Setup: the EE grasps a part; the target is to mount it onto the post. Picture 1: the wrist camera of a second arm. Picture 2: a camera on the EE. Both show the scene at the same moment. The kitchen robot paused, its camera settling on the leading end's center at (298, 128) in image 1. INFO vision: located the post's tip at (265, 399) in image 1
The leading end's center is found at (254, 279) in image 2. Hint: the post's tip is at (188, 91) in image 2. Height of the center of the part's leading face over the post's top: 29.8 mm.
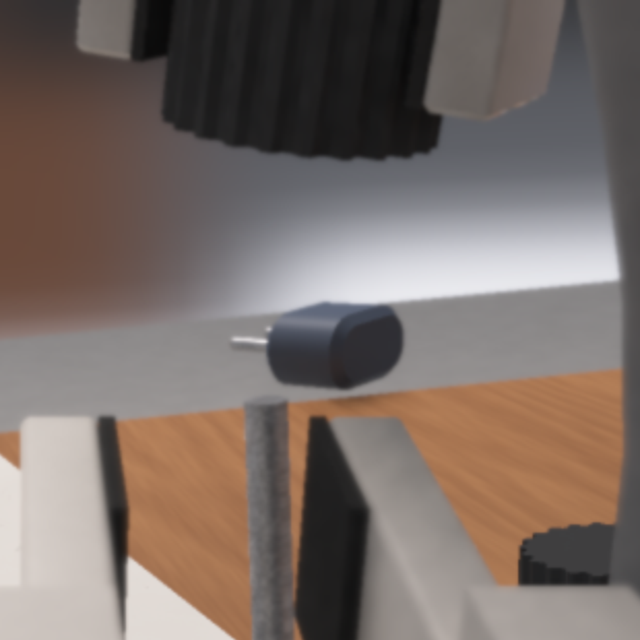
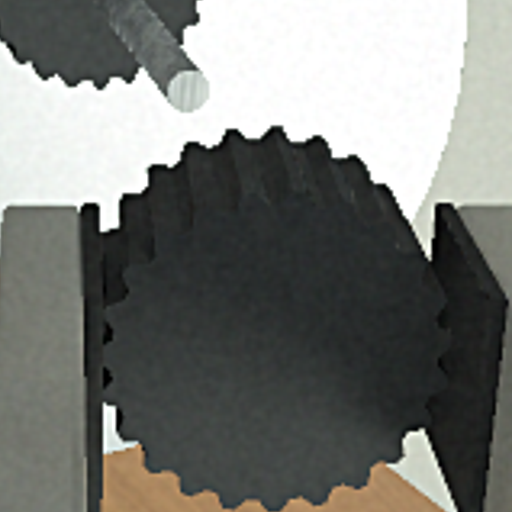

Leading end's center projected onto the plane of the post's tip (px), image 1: (304, 385)

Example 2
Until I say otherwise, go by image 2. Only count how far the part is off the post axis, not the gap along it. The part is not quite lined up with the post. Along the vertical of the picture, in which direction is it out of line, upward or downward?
Downward
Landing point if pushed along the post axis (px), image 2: (175, 164)
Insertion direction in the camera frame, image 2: [-0.21, -0.47, 0.86]

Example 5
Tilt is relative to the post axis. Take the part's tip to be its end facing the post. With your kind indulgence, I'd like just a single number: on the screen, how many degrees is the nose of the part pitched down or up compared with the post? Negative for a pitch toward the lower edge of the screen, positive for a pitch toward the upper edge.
-3°

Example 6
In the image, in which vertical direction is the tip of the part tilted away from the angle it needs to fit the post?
Down
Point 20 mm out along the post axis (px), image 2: (242, 160)
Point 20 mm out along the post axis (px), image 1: (260, 224)
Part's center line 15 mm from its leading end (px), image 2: (271, 344)
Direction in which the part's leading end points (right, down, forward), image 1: [-0.07, 0.90, 0.43]

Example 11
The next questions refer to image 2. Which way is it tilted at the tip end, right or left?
right

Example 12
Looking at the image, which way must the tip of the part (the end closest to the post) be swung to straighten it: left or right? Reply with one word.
left

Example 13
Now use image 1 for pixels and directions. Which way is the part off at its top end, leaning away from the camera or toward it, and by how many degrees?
Toward the camera, 8°

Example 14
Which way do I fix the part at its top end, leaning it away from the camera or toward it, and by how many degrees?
Away from the camera, 8°
